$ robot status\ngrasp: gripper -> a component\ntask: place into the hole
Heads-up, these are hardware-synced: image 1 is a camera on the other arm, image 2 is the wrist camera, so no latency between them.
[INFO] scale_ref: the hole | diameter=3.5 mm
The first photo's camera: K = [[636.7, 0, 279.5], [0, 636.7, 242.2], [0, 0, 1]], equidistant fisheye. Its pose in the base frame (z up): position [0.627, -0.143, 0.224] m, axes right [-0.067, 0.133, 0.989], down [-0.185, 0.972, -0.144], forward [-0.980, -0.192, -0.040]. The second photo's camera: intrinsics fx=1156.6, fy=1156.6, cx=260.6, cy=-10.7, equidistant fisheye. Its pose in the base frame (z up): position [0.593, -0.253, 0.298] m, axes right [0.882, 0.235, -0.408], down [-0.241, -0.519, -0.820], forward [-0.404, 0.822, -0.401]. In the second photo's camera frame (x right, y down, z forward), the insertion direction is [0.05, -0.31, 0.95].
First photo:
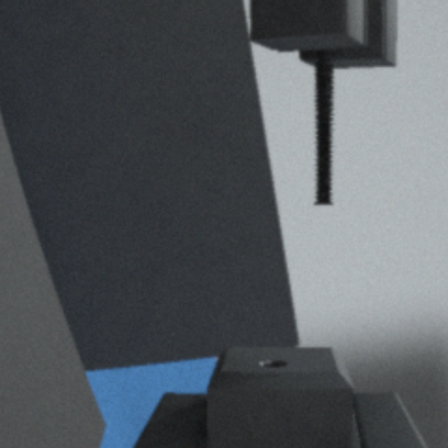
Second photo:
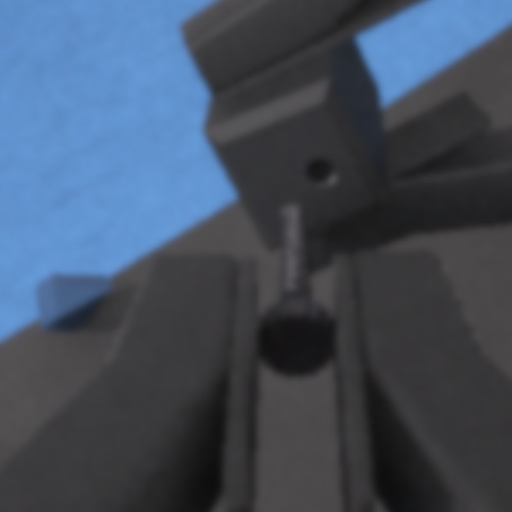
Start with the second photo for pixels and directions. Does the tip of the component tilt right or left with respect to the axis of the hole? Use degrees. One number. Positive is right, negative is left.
-2
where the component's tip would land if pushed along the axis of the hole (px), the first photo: x=322, y=363
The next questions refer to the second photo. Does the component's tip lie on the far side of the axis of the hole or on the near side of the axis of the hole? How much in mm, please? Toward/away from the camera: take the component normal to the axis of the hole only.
6.3 mm to the near side
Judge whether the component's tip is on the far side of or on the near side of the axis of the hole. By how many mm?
6.3 mm to the near side
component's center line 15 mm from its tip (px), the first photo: x=324, y=96
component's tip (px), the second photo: x=294, y=215
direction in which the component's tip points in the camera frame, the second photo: [0.02, -0.29, 0.96]
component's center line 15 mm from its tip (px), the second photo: x=295, y=288
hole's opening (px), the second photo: x=320, y=172
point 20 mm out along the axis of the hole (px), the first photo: x=273, y=223
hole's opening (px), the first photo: x=273, y=363
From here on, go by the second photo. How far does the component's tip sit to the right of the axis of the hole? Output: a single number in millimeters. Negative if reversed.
-2.9
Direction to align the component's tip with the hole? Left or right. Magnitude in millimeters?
2.9 mm right
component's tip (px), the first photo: x=323, y=204
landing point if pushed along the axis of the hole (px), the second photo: x=299, y=127
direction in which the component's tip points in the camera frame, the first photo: [0.00, 0.99, 0.12]
